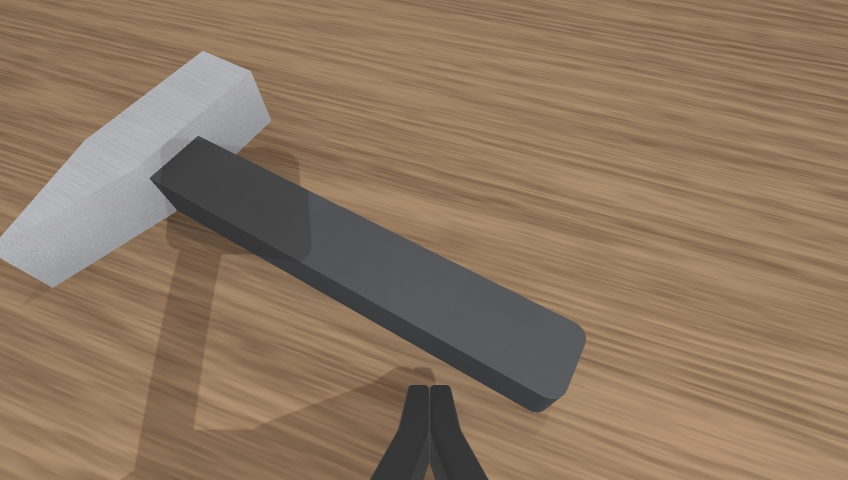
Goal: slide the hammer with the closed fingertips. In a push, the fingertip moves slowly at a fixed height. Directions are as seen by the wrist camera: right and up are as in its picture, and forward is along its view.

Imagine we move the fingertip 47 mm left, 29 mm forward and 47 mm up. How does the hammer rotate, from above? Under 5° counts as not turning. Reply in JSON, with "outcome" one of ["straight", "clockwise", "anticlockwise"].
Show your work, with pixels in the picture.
The push goes from (429, 403) to (310, 258).
In the picture, it goes mostly up.
The center of mass is at (180, 157). Projected to the push's height, it's at (186, 166).
The push's line passes right of the center of mass.
Pushing up, right of the center of mass, turns it counterclockwise.
Answer: {"outcome": "anticlockwise"}
